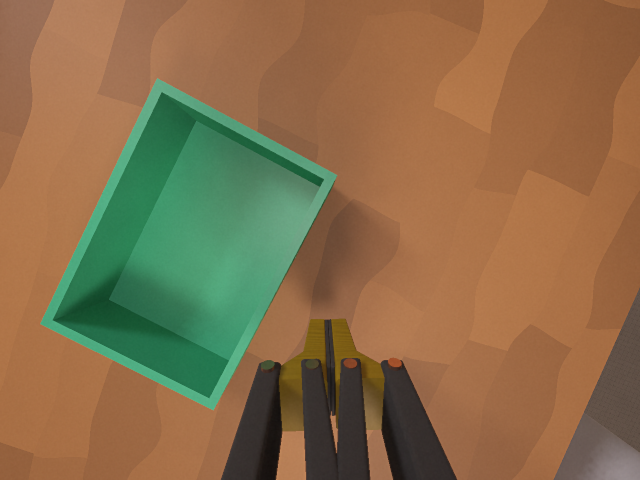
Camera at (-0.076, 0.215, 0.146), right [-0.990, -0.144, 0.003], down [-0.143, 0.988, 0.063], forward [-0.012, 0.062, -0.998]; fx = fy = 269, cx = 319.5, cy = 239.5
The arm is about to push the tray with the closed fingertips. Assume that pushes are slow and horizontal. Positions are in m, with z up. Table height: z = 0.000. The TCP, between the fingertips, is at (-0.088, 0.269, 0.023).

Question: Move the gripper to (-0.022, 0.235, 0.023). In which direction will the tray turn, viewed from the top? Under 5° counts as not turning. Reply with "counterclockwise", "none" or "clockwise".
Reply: none

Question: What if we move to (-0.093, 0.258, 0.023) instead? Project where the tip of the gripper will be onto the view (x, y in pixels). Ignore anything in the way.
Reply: (341, 319)

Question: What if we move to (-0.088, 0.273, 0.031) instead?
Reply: (327, 357)
